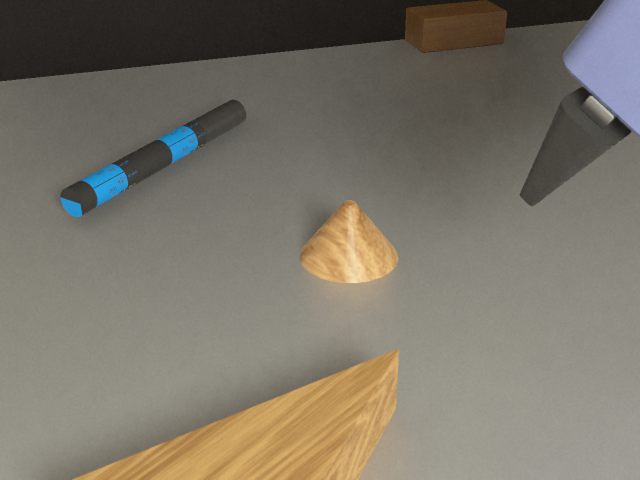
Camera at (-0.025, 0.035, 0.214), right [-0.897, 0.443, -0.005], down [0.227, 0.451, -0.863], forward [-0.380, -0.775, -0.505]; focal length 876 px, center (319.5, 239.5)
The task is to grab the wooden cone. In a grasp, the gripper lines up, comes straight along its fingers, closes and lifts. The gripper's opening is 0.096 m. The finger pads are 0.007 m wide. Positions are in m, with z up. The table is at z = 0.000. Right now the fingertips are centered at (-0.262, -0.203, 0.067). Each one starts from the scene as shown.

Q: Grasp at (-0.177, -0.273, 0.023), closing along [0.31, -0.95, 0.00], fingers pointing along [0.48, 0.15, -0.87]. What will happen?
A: The fingers miss it, and close on air.

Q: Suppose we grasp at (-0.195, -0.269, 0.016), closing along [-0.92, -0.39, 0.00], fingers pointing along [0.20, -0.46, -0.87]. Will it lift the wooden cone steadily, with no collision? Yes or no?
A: No
